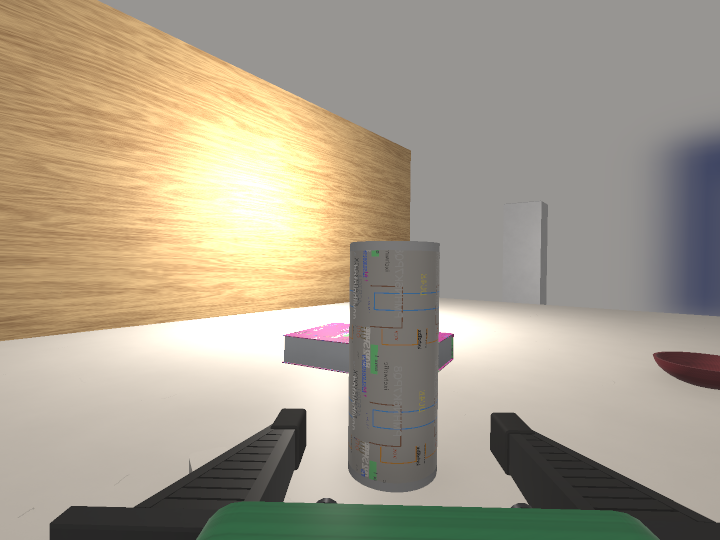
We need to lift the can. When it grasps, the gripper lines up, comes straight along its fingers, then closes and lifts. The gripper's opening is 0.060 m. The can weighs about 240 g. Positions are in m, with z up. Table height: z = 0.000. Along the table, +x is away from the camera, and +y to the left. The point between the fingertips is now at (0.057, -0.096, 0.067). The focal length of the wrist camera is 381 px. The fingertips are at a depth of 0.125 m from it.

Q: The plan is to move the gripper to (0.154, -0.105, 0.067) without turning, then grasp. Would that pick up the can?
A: Yes.

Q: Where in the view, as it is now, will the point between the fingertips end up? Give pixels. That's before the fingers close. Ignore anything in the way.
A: (396, 358)

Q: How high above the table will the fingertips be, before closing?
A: 0.067 m

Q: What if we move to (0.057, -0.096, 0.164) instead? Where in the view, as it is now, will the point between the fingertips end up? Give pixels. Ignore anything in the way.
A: (401, 131)

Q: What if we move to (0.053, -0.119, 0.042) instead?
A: (470, 513)

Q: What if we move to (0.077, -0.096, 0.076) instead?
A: (392, 383)

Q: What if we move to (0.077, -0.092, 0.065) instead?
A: (382, 411)
